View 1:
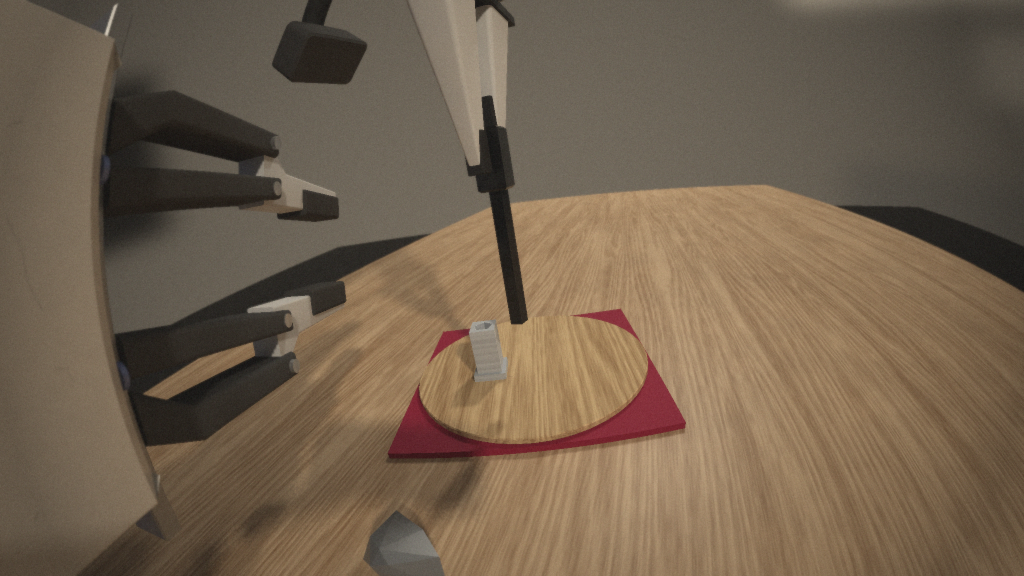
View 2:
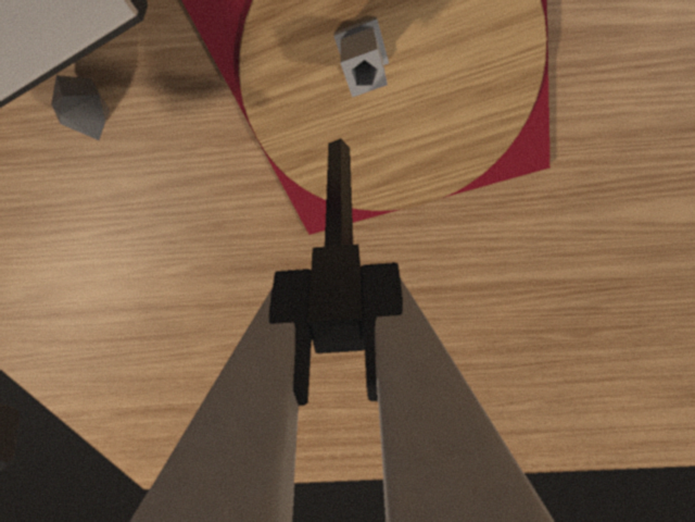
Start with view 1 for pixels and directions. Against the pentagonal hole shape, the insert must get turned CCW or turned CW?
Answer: CCW

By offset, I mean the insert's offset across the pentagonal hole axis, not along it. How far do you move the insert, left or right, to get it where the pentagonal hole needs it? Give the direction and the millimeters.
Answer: 18 mm left

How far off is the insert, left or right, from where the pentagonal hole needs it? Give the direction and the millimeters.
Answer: 18 mm right

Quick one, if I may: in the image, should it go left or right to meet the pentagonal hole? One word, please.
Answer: left

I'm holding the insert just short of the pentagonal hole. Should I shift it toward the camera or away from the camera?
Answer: I should shift it away from the camera.

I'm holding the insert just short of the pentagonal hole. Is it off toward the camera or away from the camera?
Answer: It's off toward the camera.

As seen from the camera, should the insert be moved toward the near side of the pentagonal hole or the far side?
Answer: far
